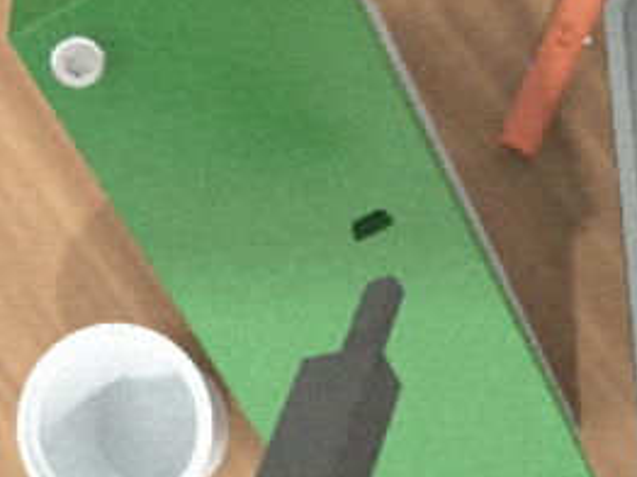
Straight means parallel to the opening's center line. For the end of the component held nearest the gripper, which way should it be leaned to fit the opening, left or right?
right
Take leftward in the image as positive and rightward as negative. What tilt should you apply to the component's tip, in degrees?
24°
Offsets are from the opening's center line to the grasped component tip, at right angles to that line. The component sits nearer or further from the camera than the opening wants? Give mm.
Nearer, 1.1 mm.
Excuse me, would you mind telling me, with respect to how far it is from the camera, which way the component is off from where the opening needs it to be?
Too near the camera
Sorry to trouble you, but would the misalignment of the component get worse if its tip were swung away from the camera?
No
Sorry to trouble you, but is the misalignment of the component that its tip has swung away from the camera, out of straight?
No
